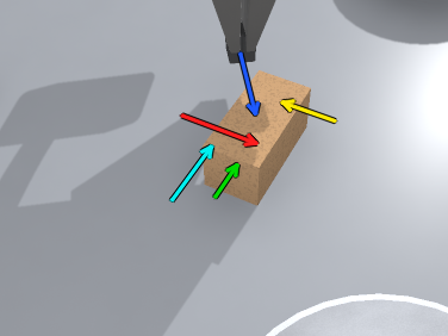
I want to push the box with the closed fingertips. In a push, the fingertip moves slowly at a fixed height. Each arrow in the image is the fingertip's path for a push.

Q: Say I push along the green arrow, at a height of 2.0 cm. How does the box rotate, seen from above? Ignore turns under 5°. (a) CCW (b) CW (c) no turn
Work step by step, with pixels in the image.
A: The push goes from (215, 196) to (237, 165).
In the image, it goes mostly up.
The center of mass is at (258, 135).
The push's line passes through the center of mass.
Pushing up, through the center of mass, slides it with almost no turn.
Answer: c
